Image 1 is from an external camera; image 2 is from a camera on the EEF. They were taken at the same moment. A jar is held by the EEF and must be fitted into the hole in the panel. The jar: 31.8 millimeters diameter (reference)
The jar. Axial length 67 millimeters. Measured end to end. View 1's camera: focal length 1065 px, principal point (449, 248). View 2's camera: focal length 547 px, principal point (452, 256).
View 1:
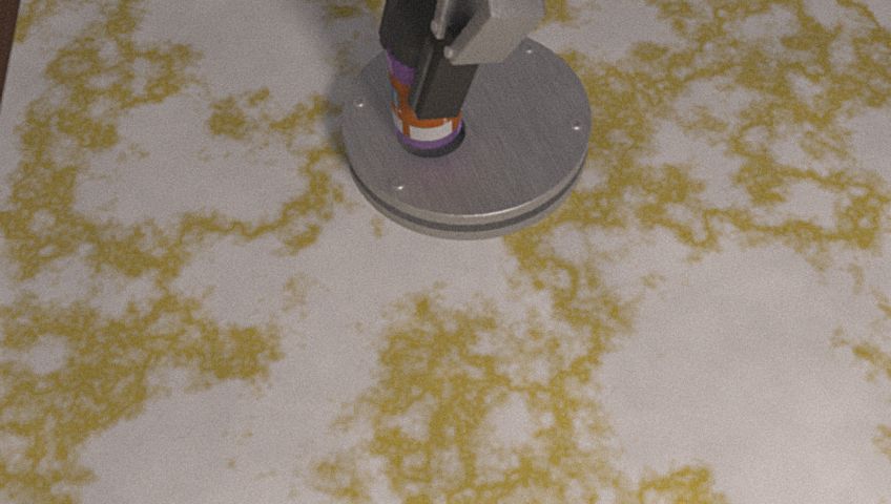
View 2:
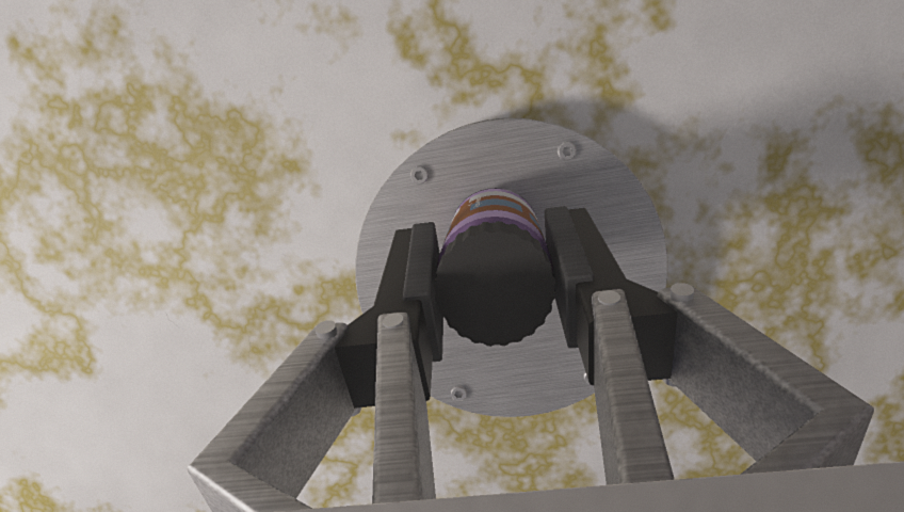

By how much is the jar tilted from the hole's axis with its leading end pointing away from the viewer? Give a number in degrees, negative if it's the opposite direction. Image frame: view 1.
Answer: 1
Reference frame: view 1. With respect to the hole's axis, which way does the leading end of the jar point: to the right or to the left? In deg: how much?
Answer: 0°
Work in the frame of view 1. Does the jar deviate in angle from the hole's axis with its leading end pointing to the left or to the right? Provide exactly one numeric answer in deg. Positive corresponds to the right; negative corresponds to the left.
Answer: 0
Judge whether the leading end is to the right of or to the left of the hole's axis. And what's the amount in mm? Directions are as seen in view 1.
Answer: 1 mm left
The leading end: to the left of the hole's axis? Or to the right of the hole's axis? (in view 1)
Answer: Left
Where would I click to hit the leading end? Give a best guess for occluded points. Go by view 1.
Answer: (427, 124)
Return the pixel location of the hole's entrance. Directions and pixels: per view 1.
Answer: (431, 130)
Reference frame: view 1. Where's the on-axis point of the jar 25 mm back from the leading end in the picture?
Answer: (426, 89)
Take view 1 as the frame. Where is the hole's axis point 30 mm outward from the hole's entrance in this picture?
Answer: (428, 87)
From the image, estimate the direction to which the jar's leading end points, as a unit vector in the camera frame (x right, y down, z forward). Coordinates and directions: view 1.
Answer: [0.01, 0.53, 0.85]
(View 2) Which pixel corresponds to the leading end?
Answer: (494, 231)
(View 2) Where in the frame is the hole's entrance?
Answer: (494, 231)
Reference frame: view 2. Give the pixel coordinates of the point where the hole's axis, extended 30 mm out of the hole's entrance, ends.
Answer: (497, 252)
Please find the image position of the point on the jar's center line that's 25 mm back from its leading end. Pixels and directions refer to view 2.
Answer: (494, 247)
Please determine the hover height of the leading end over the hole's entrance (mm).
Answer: 5
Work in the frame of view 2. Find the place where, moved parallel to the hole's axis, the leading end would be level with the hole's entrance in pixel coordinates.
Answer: (494, 228)
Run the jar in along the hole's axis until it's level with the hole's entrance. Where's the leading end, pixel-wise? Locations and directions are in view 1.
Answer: (428, 131)
